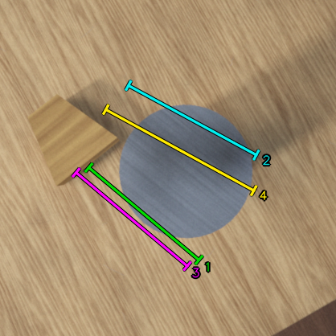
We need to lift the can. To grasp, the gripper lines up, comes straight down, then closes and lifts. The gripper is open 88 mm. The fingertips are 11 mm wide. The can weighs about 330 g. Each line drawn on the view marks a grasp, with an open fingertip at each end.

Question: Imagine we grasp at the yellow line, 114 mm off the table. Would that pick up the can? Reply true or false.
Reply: true
